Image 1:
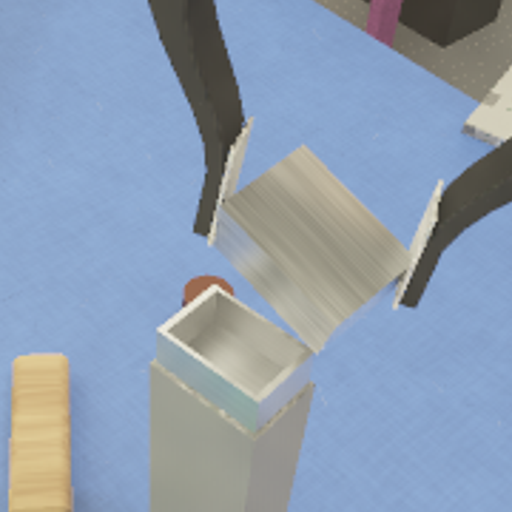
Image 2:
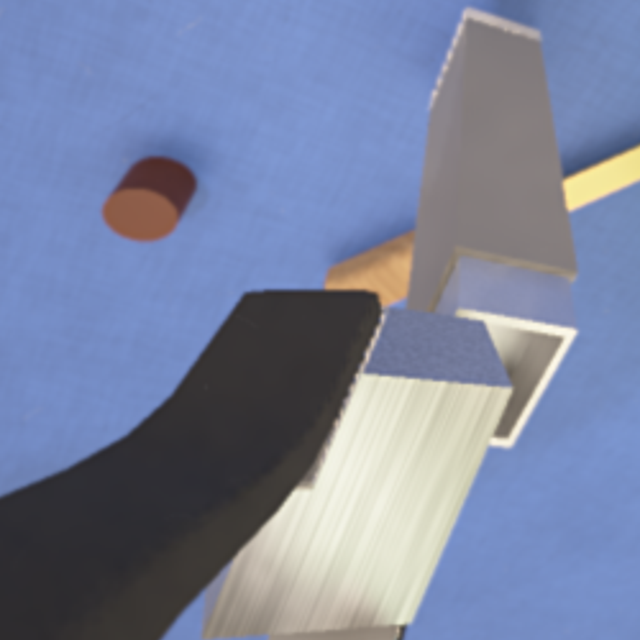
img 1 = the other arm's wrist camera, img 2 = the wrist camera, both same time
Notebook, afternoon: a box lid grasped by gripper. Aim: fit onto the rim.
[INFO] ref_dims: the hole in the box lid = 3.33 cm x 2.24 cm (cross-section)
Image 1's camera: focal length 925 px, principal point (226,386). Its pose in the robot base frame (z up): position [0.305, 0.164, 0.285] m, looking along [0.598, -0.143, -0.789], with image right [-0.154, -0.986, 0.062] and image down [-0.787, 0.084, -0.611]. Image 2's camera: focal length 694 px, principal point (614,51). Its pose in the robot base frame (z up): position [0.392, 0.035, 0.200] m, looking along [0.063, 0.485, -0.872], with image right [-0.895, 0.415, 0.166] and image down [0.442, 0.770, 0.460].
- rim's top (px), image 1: (235,340)
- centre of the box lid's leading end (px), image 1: (301,265)
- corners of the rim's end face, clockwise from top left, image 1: (156,329), (214,283), (315,351), (259,403)
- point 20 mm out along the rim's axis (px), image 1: (241,281)
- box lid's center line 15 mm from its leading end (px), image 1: (317,235)
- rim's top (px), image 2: (486,382)
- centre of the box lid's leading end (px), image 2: (354,418)
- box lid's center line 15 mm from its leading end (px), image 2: (364,499)
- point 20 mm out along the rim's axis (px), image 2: (487,499)
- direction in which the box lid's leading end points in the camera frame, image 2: [-0.41, -0.25, 0.88]
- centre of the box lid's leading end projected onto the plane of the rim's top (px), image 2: (365,357)
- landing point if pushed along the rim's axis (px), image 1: (296,296)

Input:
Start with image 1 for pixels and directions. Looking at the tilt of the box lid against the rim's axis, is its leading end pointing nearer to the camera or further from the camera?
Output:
further

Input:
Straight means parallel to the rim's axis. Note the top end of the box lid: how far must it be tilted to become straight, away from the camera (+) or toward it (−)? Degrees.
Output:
17°

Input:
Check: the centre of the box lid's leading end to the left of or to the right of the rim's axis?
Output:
right

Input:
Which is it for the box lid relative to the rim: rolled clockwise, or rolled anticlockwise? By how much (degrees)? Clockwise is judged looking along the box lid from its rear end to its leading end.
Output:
clockwise, 4°

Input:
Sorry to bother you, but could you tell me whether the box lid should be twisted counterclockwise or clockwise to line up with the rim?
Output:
Counterclockwise

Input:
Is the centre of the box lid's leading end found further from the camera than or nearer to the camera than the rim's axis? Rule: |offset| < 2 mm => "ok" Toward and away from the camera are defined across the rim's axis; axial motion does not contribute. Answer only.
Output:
further

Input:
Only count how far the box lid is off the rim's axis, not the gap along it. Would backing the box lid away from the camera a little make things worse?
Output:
Yes

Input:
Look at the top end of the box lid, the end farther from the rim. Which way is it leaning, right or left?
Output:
Right

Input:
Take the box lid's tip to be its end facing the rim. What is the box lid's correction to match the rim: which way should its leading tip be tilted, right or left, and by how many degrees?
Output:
Right, 9 degrees

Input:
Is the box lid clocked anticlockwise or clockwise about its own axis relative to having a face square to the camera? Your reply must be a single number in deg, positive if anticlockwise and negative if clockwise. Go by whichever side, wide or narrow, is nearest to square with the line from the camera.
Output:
-21

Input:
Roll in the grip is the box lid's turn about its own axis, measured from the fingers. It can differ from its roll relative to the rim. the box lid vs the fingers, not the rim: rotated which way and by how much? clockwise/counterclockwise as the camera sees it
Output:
clockwise, 28°
